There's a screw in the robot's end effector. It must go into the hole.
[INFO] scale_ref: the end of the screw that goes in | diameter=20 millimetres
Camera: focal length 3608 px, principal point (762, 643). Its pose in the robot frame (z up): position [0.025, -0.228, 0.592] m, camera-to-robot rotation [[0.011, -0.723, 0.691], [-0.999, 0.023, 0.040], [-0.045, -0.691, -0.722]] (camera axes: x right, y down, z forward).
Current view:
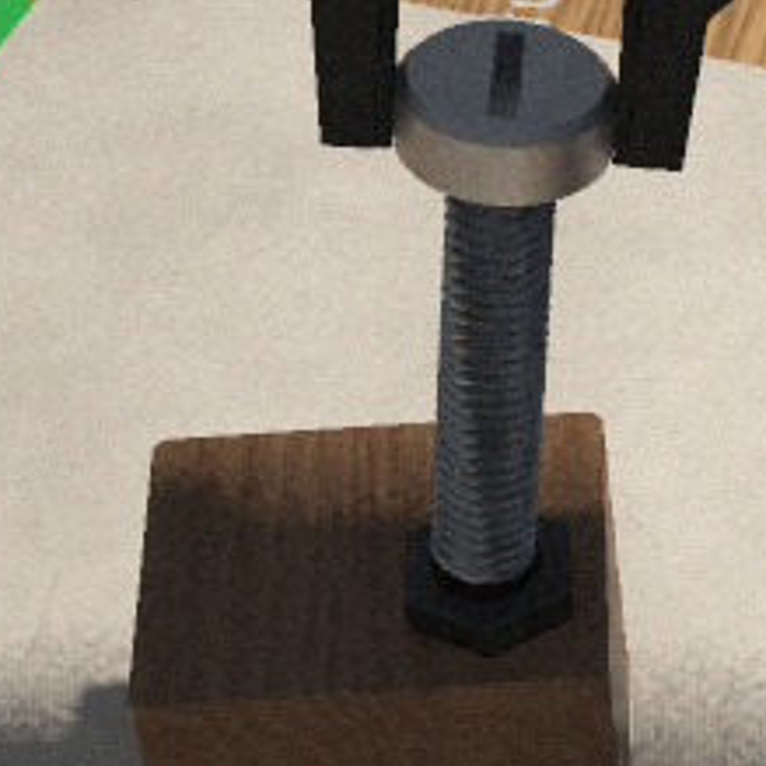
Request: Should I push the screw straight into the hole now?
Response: Not yet. Swing the screw's upper end 8 degrees left and 3 degrees to the near side, pivoting on its bottom. Then slide it straight in.
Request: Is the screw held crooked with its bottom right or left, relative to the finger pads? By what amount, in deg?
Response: 0 degrees
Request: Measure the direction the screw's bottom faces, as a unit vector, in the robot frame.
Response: [-0.07, 0.13, -0.99]
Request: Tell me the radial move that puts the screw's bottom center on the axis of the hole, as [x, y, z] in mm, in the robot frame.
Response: [0.1, -0.4, 0.0]
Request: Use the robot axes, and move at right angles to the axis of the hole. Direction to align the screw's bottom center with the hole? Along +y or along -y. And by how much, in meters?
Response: 0.000 m
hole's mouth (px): (486, 561)
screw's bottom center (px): (482, 551)
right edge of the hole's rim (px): (542, 553)
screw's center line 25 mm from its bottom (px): (488, 450)
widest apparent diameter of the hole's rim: 113 px
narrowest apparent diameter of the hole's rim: 79 px
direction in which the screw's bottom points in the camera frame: [-0.09, 0.74, 0.67]
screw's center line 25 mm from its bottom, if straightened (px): (469, 456)
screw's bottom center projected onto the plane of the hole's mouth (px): (484, 561)
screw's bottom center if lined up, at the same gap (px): (485, 551)
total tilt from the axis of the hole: 9 degrees
